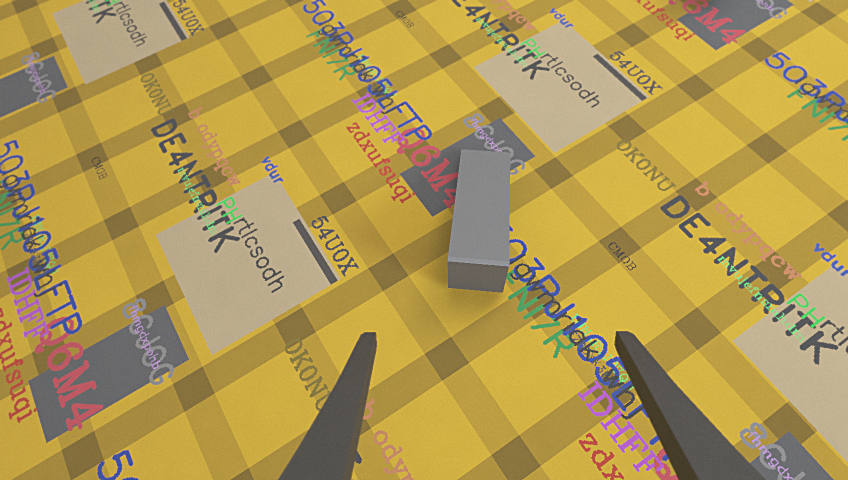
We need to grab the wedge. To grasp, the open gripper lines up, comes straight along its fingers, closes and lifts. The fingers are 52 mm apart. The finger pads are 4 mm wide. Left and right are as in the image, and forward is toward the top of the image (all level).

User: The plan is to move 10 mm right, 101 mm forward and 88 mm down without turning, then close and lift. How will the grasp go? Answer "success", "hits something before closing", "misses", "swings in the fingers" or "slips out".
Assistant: success
